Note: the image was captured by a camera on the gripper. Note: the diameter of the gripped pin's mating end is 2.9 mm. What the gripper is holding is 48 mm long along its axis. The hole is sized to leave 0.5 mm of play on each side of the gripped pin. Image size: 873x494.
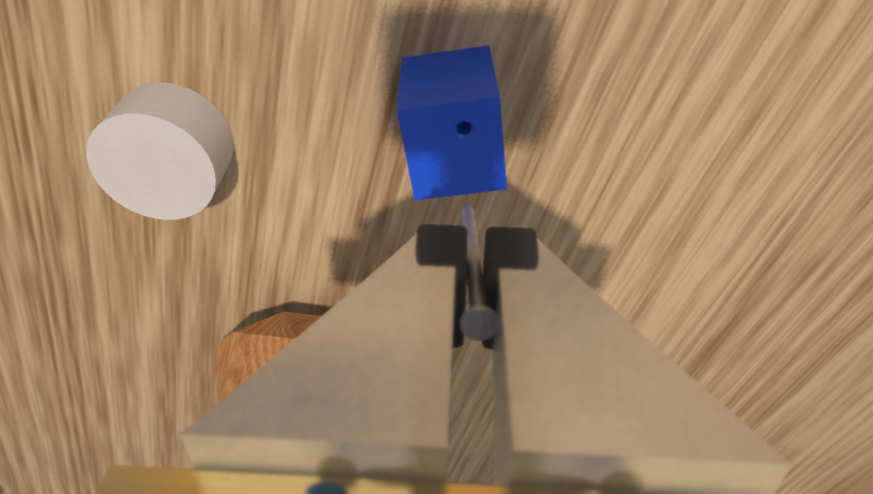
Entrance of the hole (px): x=464, y=129
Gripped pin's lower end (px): x=467, y=203
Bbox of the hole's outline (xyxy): [456, 122, 471, 136]
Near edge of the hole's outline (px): x=463, y=122
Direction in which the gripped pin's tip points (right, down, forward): [0.00, -0.49, 0.87]
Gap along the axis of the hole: 25.1 mm
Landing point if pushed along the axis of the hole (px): x=462, y=150
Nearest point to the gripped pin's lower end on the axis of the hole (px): x=469, y=181
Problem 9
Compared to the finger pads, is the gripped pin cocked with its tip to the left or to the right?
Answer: Left
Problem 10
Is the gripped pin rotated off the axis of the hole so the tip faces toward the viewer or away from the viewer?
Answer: Away
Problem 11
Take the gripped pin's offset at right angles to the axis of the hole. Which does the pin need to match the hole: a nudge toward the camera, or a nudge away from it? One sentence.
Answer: It needs a nudge toward the camera.
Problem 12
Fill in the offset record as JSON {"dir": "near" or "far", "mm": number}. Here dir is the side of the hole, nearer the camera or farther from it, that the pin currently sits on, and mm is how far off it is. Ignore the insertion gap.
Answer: {"dir": "far", "mm": 6.2}
